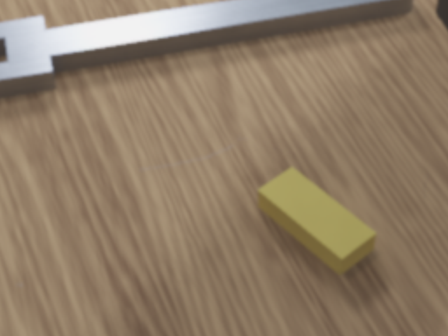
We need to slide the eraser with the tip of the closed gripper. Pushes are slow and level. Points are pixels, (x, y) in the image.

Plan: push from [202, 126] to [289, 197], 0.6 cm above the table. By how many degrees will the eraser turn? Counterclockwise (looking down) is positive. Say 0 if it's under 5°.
0

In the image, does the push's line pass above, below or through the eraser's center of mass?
Through it

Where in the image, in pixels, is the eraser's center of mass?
[315, 219]
